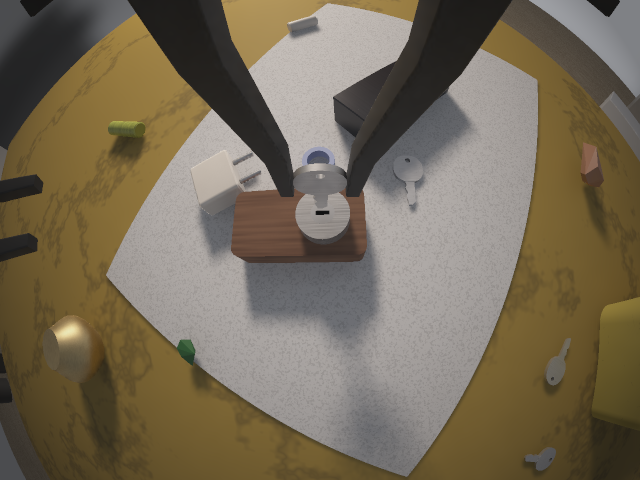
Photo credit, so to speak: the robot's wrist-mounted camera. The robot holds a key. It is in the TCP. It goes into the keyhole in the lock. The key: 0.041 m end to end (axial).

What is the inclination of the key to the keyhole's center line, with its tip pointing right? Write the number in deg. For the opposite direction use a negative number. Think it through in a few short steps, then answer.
Tip at (319, 206)
30 mm back along its center line: (319, 180)
If it were straight, that would be at (313, 180)
The difference has a component of 6.1 px right
At about 2.32 px/mm, that's 6.1 / 2.32 = 2.6 mm
Its top leans asin(2.6 / 30) = 5° that way, so its tip points left
Answer: -5

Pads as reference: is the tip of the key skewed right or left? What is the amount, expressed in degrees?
0°

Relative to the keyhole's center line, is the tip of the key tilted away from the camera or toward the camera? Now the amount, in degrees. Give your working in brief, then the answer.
If it were straight, the key would be seen about 23° from end-on
It's seen about 22° from end-on
Its top leans 23 - 22 = 1° toward the camera, so its tip points away from the camera
Answer: away, 1°
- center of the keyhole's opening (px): (322, 212)
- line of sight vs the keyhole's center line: 22°
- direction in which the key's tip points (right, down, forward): [0.00, 0.26, 0.97]
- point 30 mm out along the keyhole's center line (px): (317, 189)
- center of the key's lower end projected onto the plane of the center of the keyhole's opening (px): (321, 212)
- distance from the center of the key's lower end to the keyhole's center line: 0.6 mm
